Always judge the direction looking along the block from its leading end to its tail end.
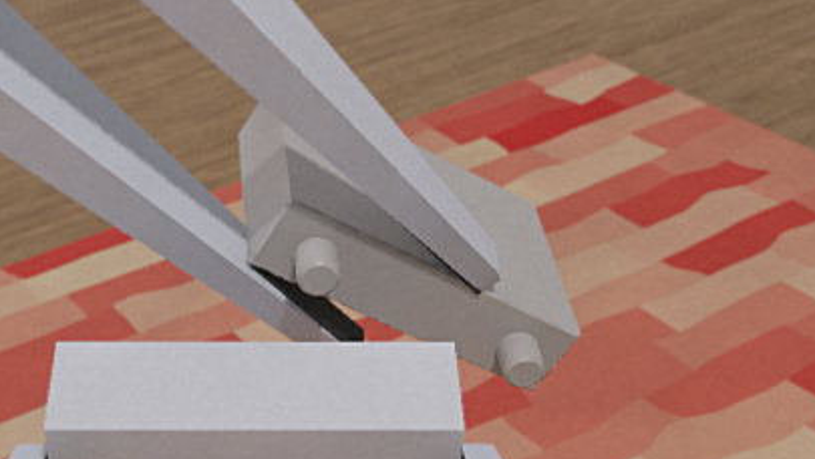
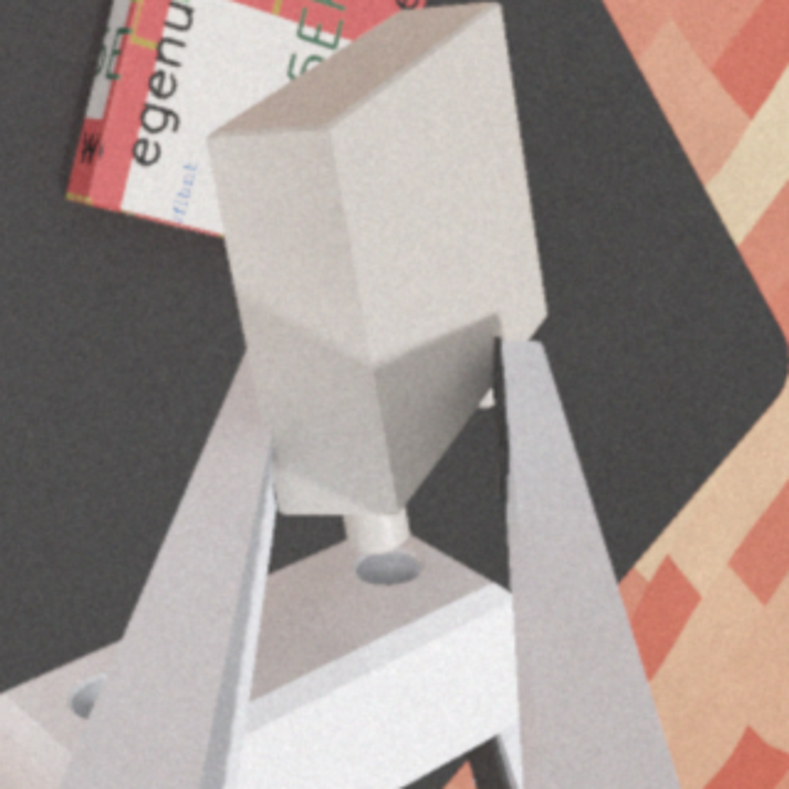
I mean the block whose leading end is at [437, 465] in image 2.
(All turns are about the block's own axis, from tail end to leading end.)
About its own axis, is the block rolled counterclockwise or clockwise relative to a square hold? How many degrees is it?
Counterclockwise, 19°
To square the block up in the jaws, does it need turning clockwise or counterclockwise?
Clockwise
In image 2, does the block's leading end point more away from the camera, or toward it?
Away
